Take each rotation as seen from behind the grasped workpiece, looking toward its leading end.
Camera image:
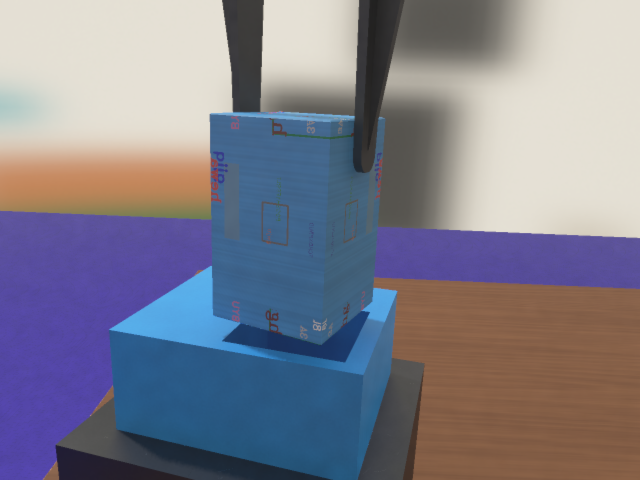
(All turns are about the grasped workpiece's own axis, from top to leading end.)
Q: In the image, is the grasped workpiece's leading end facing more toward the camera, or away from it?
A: away
